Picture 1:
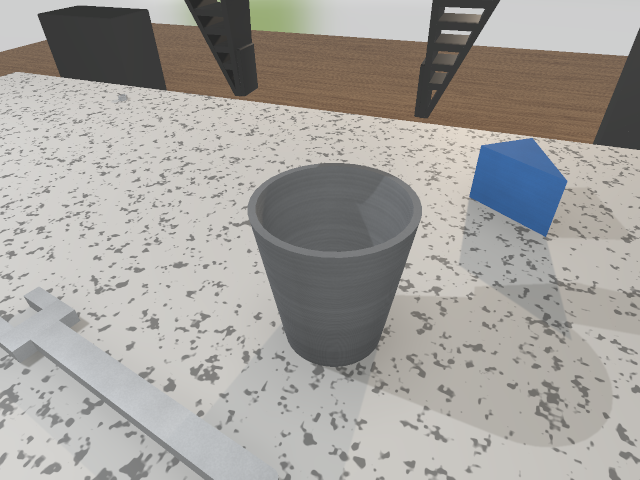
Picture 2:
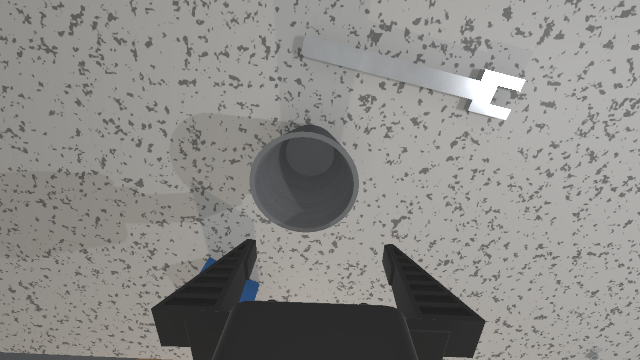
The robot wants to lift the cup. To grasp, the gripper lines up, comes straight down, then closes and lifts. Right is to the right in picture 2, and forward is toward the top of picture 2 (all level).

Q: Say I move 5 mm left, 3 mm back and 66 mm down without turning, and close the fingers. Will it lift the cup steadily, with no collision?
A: No

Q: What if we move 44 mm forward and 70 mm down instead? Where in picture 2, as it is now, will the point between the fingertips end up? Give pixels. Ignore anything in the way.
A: (321, 148)

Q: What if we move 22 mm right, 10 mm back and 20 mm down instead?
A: (352, 244)

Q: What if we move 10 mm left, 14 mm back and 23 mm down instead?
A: (306, 247)

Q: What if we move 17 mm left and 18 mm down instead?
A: (294, 233)

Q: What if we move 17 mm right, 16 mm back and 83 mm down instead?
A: (339, 209)

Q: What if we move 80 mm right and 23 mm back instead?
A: (446, 281)

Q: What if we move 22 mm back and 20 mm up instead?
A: (318, 303)

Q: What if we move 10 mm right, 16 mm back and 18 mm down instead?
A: (335, 254)
